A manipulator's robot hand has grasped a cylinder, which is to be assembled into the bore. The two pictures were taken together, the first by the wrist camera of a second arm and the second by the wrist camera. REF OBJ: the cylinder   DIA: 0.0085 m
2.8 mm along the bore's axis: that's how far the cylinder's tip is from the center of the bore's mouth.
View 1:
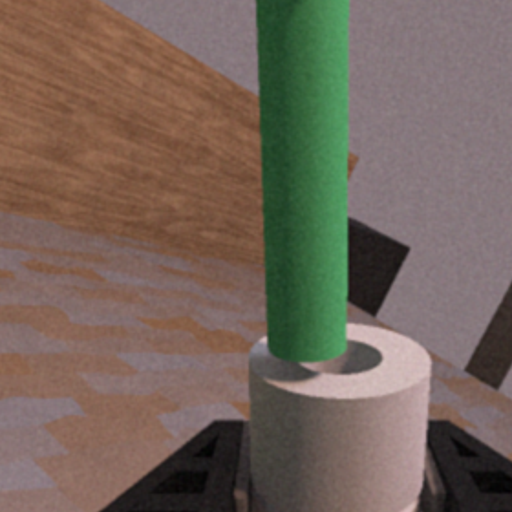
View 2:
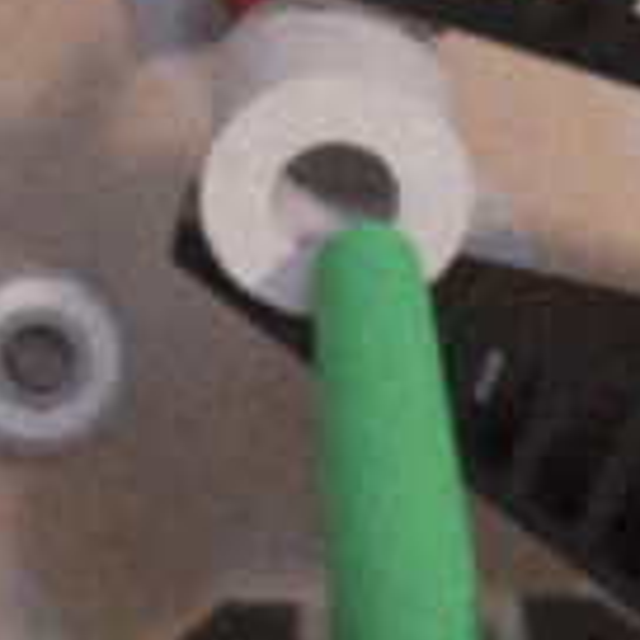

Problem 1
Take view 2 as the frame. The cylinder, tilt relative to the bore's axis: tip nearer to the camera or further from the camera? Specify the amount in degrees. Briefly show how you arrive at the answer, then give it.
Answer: Tip at x=367, y=271
30 mm back along its center line: x=392, y=514
If it were straight, that would be at x=390, y=505
The difference has a component of 9.1 px further from the camera
At about 13.64 px/mm, that's 9.1 / 13.64 = 0.7 mm
Its back end leans asin(0.7 / 30) = 1° that way, so its tip points nearer to the camera
Answer: 1 degree nearer
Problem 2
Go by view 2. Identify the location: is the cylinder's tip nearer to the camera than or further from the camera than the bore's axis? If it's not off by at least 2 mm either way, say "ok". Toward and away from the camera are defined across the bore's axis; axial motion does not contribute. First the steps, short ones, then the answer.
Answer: View 2: tip at x=367, y=271, bore at x=335, y=201
View 1: tip at x=307, y=345, bore at x=338, y=355
Let g be the gap along the axis, d the offset away from view 2's camera, and s the offset to the right in view 2
s ≈ 2.0 mm
In view 2 it looks 5.5 mm out along the axis: 0.43 g + 0.9 d - 0.02 s = 5.5
In view 1 it looks 0.9 mm out along the axis: 0.91 g - 0.18 d - 0.36 s = 0.9
Solving: g = 2.7 mm, d = 4.8 mm
Answer: Further
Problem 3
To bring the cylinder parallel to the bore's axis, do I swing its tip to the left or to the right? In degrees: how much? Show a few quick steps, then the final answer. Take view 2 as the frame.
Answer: Tip at x=367, y=271
30 mm back along its center line: x=392, y=514
If it were straight, that would be at x=390, y=505
The difference has a component of 1.3 px to the right
At about 16.7 px/mm, that's 1.3 / 16.7 = 0.1 mm
Its back end leans asin(0.1 / 30) = 0° that way
Answer: 0 degrees
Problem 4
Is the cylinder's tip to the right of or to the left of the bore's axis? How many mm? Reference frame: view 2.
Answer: 2.0 mm right
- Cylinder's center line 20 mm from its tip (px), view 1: x=304, y=157
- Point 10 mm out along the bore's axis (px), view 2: x=339, y=261
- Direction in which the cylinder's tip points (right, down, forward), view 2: [-0.01, -0.46, 0.89]
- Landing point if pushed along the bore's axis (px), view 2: x=366, y=255
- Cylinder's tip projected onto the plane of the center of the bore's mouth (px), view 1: x=306, y=369
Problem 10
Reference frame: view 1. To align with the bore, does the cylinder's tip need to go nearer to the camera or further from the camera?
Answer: Further
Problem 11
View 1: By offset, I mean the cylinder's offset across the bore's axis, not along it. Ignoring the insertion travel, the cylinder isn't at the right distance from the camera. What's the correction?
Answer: Move it farther from the camera.
